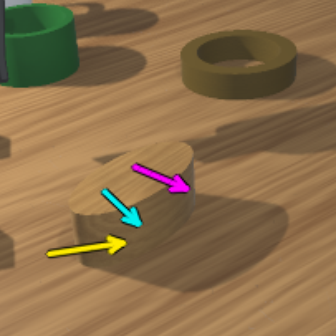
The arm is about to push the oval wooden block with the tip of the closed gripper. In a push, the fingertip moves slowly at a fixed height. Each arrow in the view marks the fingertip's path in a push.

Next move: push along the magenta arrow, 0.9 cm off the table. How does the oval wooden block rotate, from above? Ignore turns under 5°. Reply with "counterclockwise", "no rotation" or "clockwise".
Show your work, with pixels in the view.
The push goes from (135, 167) to (185, 188).
In the view, it goes mostly right.
The center of mass is at (135, 201). Projected to the push's height, it's at (137, 215).
The push's line passes above the center of mass.
Pushing right, above the center of mass, turns it clockwise.
Answer: clockwise
